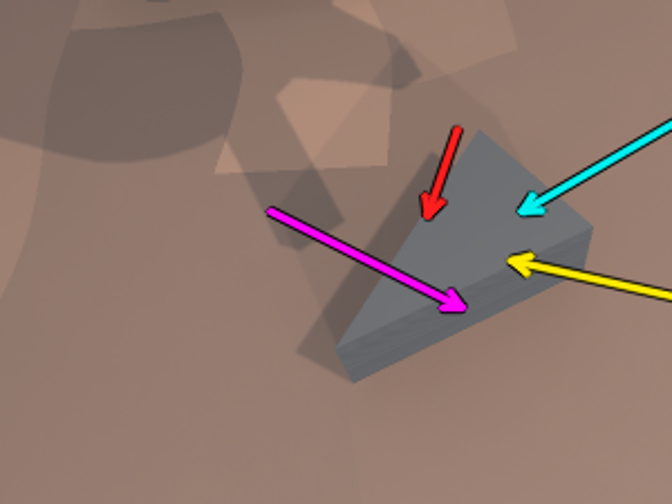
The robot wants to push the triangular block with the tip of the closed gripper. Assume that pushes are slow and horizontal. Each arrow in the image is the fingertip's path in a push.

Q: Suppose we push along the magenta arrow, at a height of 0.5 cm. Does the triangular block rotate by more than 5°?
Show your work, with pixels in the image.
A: The push goes from [270, 211] to [462, 307].
In the image, it goes mostly right.
The center of mass is at [474, 252]. Projected to the push's height, it's at [475, 263].
The push's line passes below the center of mass.
Pushing right, below the center of mass, turns it counterclockwise.
Answer: Yes
